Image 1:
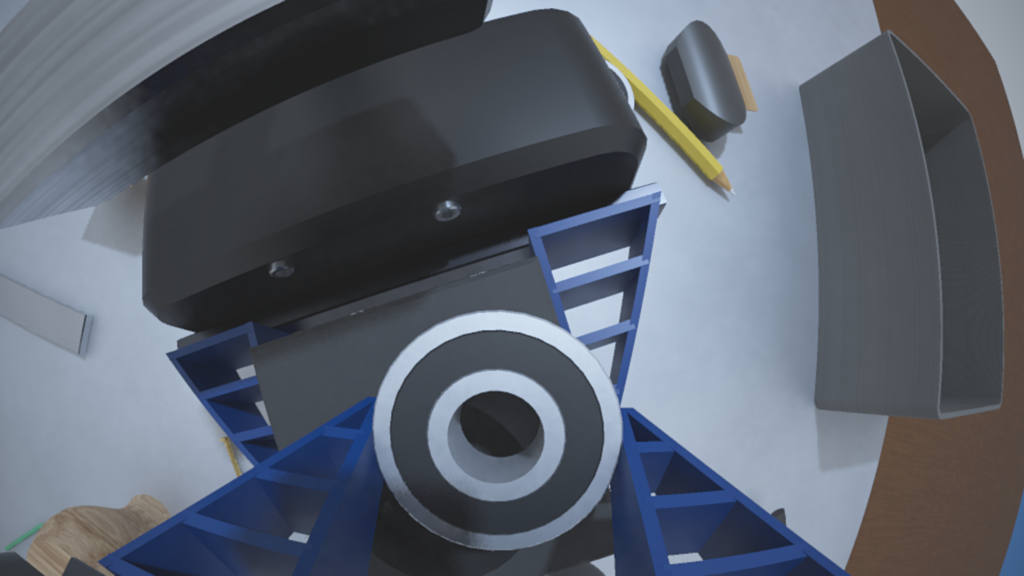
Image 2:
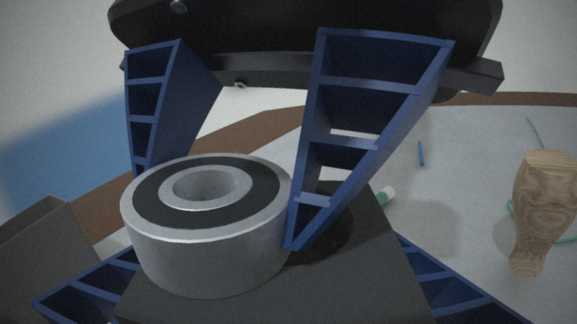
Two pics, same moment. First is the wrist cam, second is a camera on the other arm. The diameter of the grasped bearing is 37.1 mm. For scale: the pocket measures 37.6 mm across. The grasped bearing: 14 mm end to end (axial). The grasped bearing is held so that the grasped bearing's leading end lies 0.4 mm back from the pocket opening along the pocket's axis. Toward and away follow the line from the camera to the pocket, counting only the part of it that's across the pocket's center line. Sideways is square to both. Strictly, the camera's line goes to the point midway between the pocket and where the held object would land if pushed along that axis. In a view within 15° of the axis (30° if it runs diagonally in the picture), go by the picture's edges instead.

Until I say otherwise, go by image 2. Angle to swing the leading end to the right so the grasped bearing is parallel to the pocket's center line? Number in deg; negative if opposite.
0
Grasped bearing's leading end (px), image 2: (213, 236)
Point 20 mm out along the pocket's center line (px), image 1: (409, 543)
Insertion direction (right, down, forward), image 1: [0.02, 0.09, 1.00]
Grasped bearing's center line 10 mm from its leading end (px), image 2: (207, 200)
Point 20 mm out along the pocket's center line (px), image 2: (283, 143)
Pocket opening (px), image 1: (434, 496)
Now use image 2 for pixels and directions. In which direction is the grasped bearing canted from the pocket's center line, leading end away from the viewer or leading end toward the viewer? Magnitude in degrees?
0 degrees
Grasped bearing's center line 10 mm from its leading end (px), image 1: (497, 431)
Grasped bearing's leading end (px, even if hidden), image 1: (500, 419)
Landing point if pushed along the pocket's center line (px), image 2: (213, 238)
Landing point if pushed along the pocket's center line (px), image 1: (500, 418)
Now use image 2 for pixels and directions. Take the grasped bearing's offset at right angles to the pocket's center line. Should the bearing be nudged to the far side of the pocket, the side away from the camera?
Yes
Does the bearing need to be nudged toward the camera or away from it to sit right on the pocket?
Away from it
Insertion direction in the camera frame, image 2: [-0.02, 0.92, 0.39]
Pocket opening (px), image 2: (283, 215)
